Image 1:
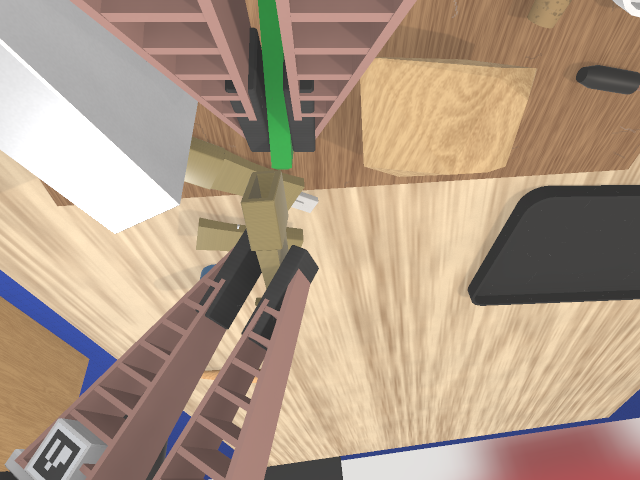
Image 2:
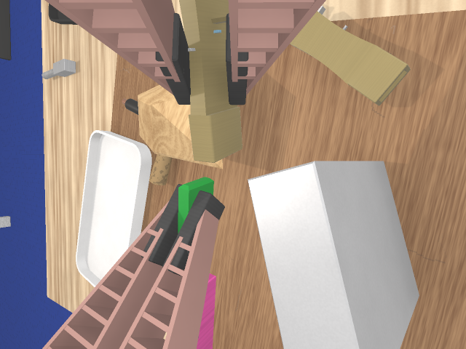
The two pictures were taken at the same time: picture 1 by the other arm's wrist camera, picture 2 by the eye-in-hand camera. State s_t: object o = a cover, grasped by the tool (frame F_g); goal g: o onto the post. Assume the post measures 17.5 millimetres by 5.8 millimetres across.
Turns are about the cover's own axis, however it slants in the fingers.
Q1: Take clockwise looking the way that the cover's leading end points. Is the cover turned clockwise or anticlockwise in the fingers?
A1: Clockwise
